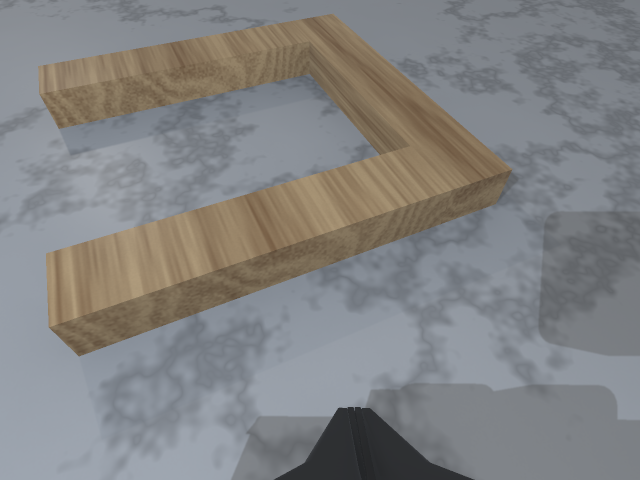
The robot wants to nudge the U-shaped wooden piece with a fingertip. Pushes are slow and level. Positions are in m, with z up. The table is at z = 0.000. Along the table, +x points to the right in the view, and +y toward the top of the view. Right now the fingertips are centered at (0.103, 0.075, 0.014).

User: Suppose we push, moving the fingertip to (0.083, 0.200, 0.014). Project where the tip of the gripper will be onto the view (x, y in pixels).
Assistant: (295, 137)

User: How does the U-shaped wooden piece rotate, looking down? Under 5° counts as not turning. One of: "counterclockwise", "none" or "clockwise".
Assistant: none
